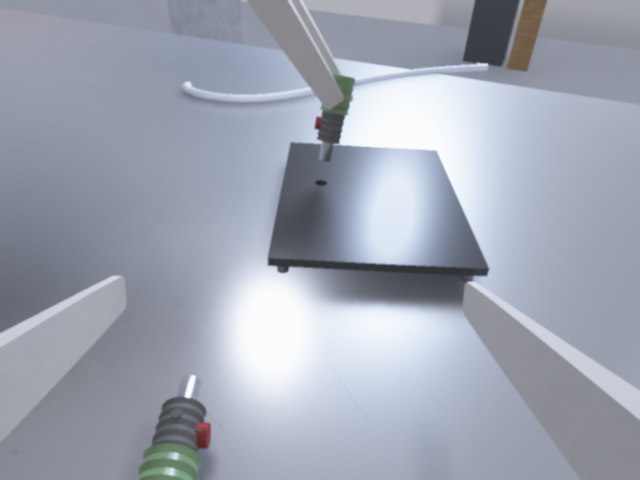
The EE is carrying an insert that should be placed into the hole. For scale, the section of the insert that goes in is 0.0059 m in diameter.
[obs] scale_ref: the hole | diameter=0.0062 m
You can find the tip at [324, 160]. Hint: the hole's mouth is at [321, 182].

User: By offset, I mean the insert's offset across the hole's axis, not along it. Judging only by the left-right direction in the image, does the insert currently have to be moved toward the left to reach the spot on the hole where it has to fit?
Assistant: Yes
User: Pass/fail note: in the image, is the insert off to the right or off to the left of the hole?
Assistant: Off to the right
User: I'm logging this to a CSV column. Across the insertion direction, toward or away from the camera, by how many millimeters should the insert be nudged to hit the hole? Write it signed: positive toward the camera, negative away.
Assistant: 5.8
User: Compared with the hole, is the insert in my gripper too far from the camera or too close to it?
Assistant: It's too far from the camera.
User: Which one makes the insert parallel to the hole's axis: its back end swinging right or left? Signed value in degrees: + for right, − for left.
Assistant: -9
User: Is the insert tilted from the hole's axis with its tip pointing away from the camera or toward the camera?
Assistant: toward
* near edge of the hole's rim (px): [320, 185]
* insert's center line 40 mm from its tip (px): [341, 76]
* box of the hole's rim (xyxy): [314, 180, 327, 185]
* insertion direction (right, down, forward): [-0.05, 0.82, 0.57]
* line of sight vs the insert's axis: 79 deg
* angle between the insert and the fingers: 47 deg
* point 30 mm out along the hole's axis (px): [323, 124]
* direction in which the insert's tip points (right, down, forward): [-0.20, 0.91, 0.36]
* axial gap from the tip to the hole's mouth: 9.5 mm
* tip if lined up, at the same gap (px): [321, 165]
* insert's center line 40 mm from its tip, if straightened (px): [328, 77]
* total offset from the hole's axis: 5.9 mm
